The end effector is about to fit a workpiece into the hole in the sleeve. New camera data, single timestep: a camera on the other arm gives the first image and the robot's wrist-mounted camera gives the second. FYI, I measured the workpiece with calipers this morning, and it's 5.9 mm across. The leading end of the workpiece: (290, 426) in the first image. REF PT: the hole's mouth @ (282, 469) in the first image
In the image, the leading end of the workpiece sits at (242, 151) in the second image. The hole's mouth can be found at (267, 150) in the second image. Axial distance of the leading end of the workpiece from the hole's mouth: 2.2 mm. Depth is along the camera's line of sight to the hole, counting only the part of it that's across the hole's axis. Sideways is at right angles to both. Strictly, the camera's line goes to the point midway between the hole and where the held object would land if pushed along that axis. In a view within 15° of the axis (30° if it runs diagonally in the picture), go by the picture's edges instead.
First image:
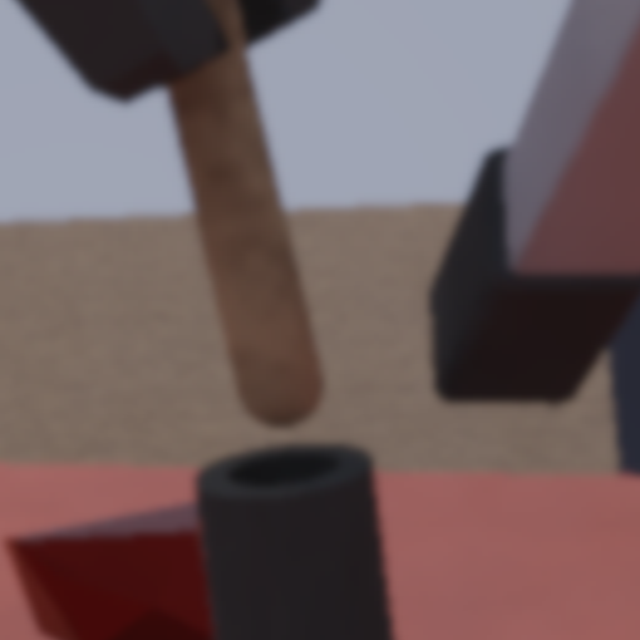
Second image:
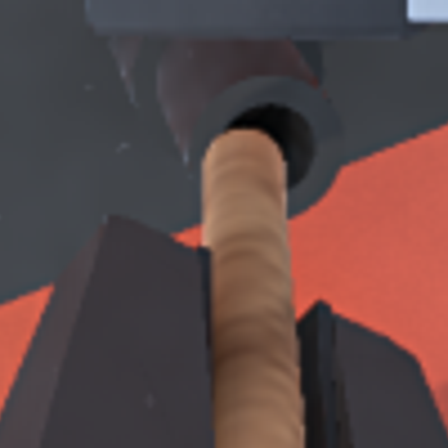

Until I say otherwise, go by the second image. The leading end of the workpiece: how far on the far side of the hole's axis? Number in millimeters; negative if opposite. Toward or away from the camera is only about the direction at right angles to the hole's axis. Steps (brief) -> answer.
The second image: tip at (242, 151), hole at (267, 150)
The first image: tip at (290, 426), hole at (282, 469)
Let g be the gap along the axis, d the offset away from the second image's camera, and s the offset to the right in the second image
s ≈ -1.6 mm
In the second image it looks -0.8 mm out along the axis: 0.39 g + 0.92 d + 0.01 s = -0.8
In the first image it looks 2.8 mm out along the axis: 0.96 g - 0.13 d - 0.25 s = 2.8
Solving: g = 2.3 mm, d = -1.8 mm
Answer: -1.8

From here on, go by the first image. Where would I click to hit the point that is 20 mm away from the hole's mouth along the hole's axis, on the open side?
(243, 171)

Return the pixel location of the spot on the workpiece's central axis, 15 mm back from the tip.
(238, 206)

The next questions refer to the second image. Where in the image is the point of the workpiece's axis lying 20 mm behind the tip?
(248, 284)

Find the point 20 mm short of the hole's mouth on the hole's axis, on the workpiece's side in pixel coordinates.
(322, 253)

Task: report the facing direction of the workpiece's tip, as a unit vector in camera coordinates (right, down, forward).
[-0.01, -0.47, 0.88]

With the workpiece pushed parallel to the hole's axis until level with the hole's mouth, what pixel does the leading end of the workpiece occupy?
(237, 141)

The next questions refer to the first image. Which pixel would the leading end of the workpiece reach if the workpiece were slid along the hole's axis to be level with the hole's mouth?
(294, 457)
